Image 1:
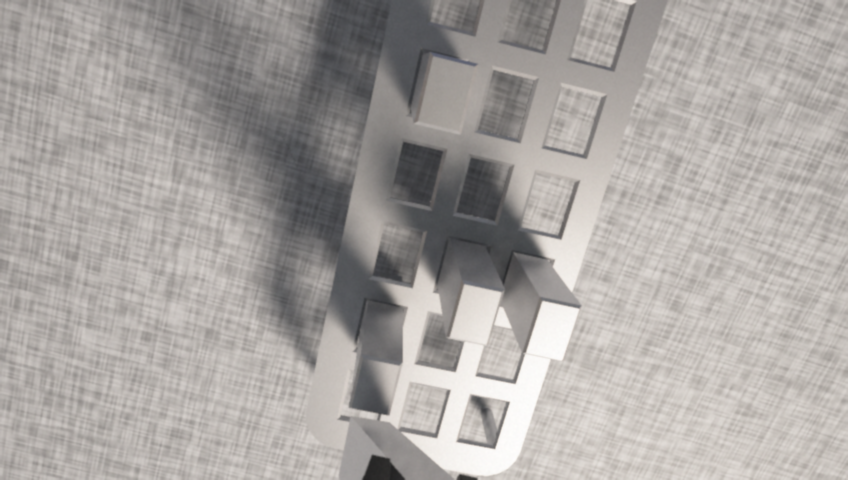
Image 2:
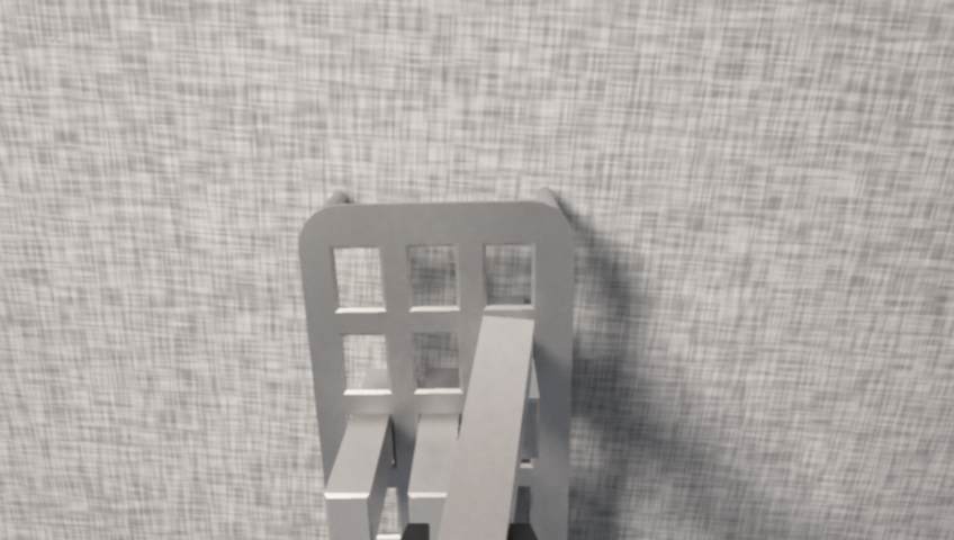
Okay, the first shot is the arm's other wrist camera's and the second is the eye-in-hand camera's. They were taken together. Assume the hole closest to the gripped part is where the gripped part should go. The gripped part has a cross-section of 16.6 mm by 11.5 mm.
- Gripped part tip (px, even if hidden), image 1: (363, 448)
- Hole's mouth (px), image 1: (363, 398)
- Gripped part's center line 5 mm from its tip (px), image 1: (367, 452)
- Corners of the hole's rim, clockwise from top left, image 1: (350, 372), (387, 379), (375, 424), (340, 417)
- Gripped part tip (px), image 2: (509, 340)
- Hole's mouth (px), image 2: (509, 276)
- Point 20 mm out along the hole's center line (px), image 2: (512, 303)
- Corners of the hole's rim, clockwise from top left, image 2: (486, 246), (531, 245), (531, 306), (487, 306)
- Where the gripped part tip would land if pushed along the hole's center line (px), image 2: (504, 291)
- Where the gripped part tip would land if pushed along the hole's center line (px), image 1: (369, 388)

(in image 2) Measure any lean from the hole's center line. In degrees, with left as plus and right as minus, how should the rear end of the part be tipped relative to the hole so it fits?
-10.9°

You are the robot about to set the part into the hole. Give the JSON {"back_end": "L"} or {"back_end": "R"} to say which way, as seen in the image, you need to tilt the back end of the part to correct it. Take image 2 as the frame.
{"back_end": "R"}

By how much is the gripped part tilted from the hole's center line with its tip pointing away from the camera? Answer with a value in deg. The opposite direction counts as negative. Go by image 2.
-23.3

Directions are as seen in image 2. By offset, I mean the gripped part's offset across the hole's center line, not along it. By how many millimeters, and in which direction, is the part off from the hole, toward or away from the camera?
4.0 mm away from the camera

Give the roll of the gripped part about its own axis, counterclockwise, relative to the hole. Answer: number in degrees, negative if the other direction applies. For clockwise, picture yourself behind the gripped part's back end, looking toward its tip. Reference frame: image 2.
-1.4

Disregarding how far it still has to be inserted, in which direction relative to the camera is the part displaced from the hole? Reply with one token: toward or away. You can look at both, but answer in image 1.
toward

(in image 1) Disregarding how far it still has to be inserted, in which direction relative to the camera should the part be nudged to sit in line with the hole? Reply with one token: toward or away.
away
